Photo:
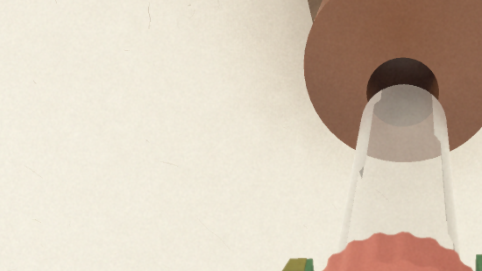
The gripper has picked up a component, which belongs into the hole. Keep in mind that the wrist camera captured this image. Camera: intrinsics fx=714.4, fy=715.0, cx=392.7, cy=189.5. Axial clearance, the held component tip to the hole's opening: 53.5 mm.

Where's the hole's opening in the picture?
(402, 92)

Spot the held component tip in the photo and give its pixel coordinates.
(403, 124)

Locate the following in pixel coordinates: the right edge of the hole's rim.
(439, 91)

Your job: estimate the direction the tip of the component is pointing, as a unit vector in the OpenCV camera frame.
[0.03, -0.45, 0.89]

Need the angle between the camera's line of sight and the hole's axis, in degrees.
19.1°

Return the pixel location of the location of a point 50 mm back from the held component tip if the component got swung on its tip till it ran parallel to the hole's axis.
(406, 192)

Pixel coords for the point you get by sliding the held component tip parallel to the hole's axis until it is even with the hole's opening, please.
(401, 74)

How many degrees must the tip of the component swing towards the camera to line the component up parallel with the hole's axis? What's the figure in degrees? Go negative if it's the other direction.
-0.1

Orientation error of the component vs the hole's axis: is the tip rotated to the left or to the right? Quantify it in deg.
Right, 1.6°

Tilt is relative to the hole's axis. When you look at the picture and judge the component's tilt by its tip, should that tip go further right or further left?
The tip should go further left.

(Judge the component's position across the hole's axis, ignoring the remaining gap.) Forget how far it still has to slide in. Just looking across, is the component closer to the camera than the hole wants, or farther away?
closer

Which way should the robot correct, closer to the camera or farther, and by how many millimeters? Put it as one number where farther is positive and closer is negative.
+8 mm
